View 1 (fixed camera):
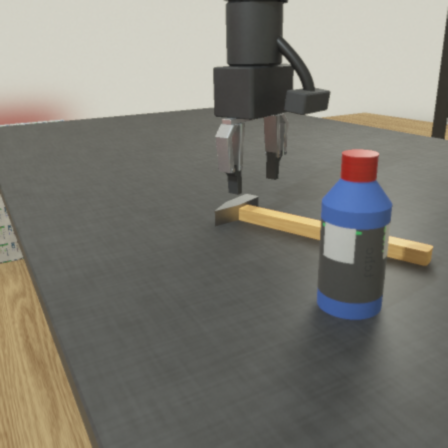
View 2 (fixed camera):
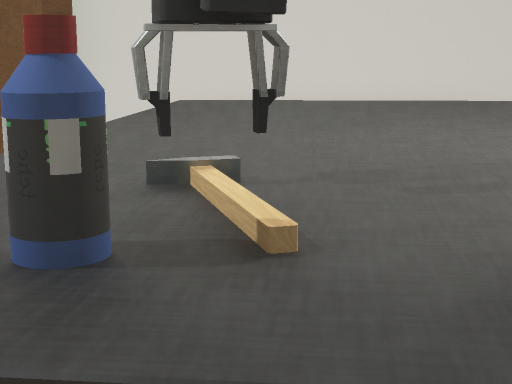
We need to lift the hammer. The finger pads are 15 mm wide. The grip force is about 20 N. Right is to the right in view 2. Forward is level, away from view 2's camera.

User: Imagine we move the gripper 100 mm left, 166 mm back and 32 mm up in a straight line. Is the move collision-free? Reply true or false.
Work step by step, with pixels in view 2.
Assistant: Path of the gripper's tip: [212, 133] to [38, 112]
Height above the table: 45 mm to 77 mm
Nothing is in the way.
Answer: true
